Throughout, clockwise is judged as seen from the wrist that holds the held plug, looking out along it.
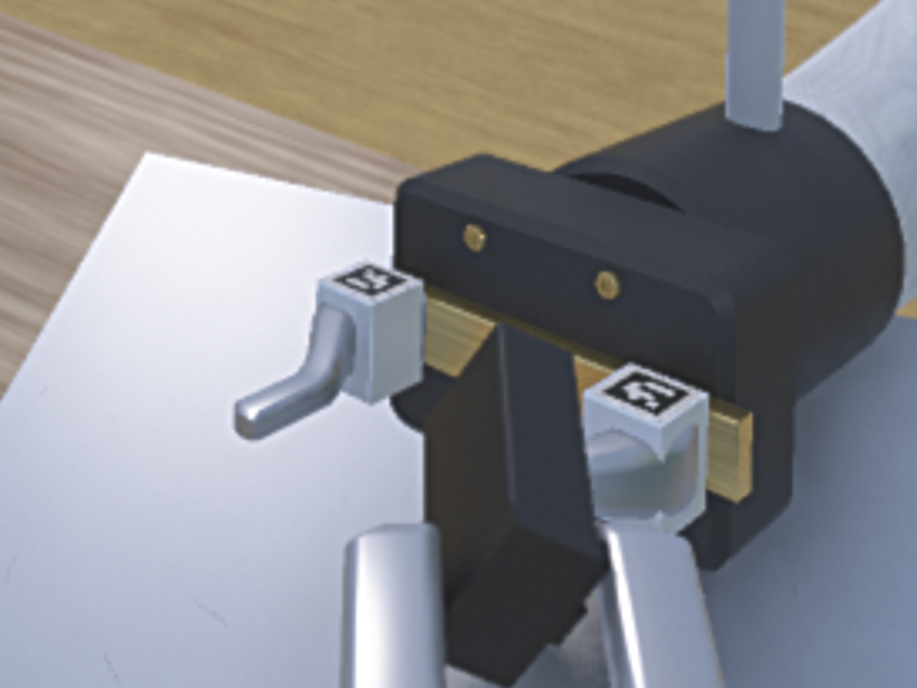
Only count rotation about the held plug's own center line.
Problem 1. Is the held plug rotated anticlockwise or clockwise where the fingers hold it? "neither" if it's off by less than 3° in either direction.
clockwise

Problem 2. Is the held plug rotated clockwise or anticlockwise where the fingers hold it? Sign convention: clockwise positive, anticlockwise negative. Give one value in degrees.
+28
